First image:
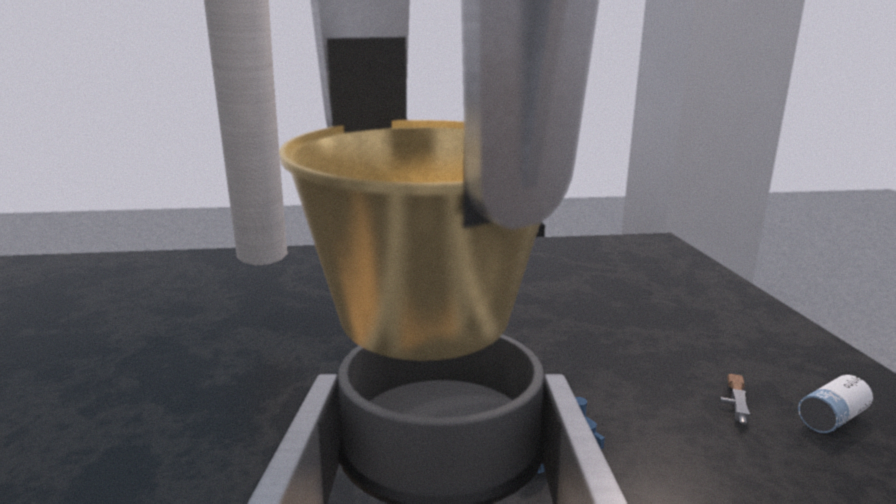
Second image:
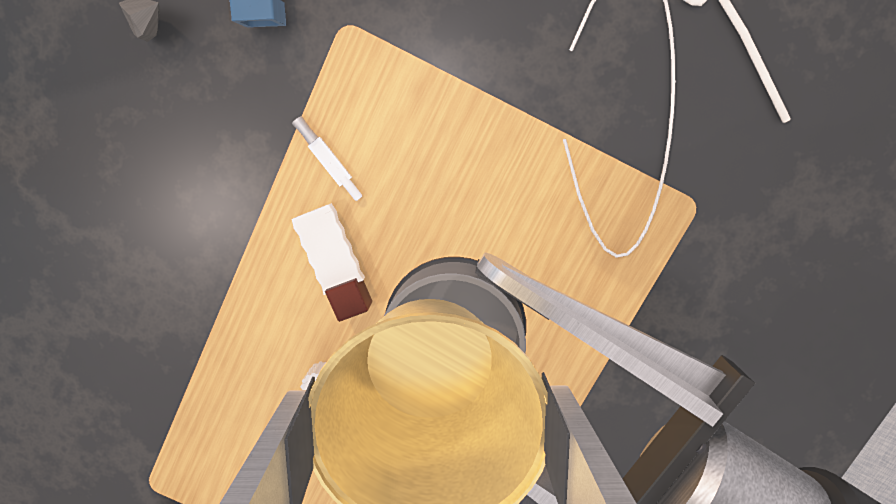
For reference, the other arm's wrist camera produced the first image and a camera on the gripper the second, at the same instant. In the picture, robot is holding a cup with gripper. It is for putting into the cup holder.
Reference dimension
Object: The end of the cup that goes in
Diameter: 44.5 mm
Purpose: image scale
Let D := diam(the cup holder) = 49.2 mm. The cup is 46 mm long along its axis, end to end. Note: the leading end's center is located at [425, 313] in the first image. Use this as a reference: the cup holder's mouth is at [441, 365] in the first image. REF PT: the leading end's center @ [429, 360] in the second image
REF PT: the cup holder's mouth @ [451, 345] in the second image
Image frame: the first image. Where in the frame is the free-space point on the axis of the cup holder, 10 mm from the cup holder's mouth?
[440, 331]
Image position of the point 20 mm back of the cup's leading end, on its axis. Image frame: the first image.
[424, 244]
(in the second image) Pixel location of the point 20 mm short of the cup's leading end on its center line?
[429, 387]
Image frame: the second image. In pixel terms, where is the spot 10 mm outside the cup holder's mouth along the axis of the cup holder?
[449, 355]
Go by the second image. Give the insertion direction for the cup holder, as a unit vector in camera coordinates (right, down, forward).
[0.07, -0.20, 0.98]
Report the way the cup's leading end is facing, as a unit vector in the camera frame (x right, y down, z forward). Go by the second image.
[-0.03, -0.24, 0.97]
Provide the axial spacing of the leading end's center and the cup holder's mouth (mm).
12.6
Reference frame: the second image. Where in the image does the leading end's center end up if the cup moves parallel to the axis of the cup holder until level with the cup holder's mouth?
[433, 347]
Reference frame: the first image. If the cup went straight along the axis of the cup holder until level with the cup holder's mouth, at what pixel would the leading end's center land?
[425, 356]
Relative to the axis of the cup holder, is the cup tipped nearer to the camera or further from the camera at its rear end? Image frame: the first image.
Nearer
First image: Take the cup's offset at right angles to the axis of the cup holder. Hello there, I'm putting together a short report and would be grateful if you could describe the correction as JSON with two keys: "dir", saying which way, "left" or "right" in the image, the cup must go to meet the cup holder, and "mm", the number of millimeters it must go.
{"dir": "right", "mm": 4.1}
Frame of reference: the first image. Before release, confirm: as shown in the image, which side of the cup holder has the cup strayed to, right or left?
Left
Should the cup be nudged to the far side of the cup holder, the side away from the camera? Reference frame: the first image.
No
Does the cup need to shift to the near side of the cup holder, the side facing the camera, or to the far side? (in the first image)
near
